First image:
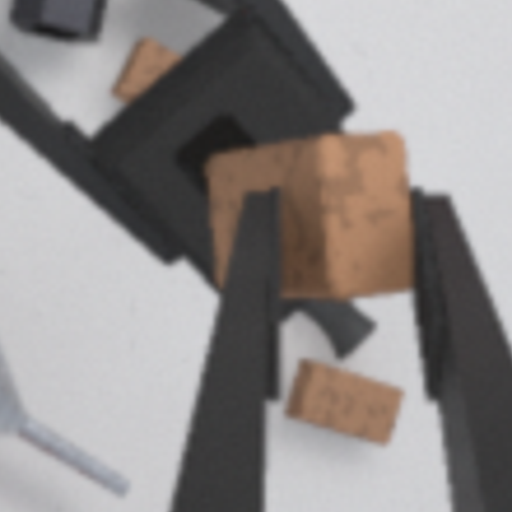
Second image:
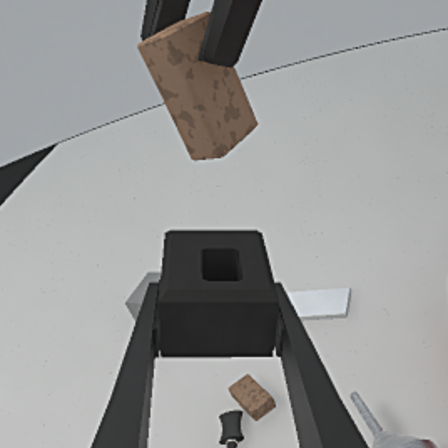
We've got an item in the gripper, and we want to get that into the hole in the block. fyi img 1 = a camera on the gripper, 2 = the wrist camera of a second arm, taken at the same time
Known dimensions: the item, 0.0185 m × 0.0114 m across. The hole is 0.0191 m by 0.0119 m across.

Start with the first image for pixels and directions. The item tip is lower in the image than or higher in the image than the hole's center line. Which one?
higher

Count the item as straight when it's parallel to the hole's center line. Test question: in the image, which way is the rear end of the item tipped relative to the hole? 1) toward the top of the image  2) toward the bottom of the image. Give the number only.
1

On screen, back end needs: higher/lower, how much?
Lower, 15.7°

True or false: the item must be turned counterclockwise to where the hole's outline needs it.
True

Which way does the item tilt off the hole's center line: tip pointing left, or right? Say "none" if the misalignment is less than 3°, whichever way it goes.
left

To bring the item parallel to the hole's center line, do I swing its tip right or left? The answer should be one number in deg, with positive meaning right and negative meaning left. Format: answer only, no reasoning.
17.5

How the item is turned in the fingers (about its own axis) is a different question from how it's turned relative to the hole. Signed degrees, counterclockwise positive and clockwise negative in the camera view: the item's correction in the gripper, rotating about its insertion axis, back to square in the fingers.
-6.2°
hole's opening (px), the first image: (236, 176)
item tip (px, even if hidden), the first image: (250, 222)
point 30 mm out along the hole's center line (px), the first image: (261, 227)
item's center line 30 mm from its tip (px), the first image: (359, 215)
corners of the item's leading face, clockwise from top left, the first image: (208, 159), (279, 154), (291, 283), (220, 291)
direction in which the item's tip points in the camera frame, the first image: [-0.43, -0.01, 0.90]
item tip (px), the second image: (226, 142)
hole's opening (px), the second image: (221, 263)
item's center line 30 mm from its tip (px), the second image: (177, 36)
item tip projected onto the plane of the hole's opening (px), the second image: (221, 271)
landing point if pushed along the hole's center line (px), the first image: (219, 156)

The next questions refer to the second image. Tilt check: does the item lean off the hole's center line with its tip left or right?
right

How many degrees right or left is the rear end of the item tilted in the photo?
23.7° left.

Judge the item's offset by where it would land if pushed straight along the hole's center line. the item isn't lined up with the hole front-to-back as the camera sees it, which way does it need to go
back, away from the camera

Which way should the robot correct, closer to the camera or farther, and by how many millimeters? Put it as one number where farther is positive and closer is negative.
+4.2 mm
